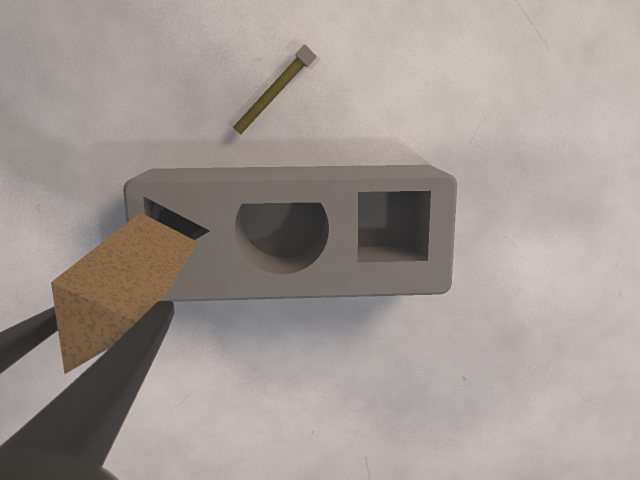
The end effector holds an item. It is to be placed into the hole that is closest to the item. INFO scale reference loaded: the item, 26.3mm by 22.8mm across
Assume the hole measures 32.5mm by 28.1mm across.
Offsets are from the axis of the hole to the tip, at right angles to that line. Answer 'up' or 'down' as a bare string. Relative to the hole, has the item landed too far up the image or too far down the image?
down
